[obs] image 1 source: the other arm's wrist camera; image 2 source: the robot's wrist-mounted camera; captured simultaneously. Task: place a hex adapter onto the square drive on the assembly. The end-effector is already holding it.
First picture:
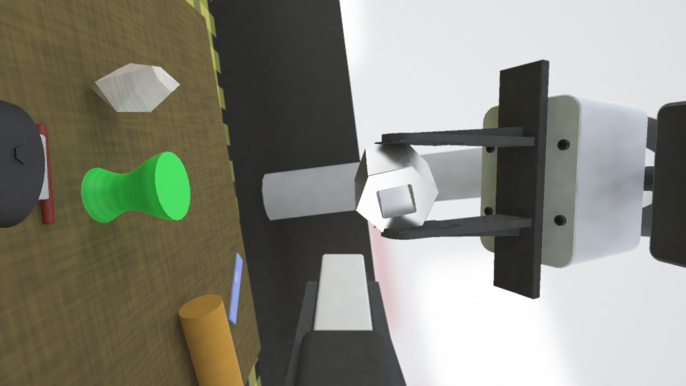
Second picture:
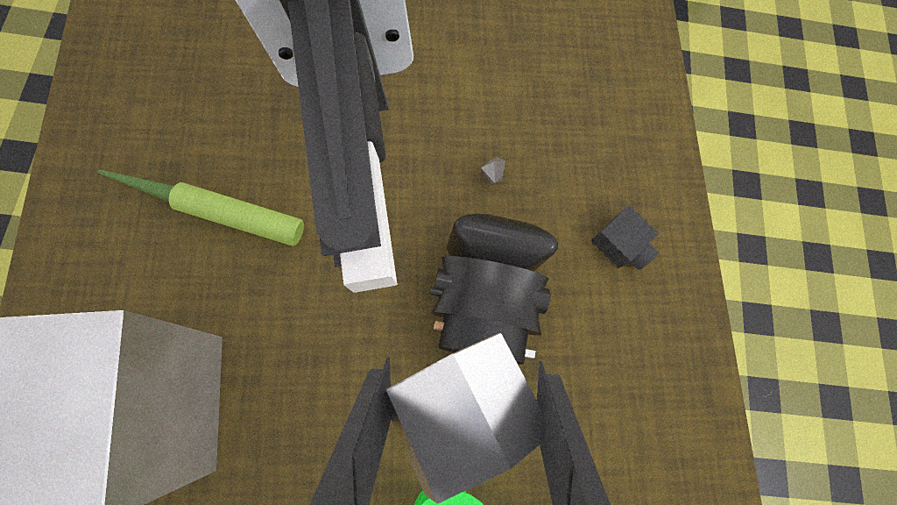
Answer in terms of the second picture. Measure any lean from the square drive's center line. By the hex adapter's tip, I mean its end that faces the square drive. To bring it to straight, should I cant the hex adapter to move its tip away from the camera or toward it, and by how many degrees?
Tip toward the camera, 2°
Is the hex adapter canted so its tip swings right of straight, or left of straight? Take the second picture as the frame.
Left
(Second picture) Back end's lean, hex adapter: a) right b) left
a
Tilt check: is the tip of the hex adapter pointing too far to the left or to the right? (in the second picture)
left
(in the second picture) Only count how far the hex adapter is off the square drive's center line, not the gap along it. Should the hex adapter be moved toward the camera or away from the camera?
away from the camera
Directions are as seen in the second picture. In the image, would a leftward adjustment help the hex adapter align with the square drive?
Yes
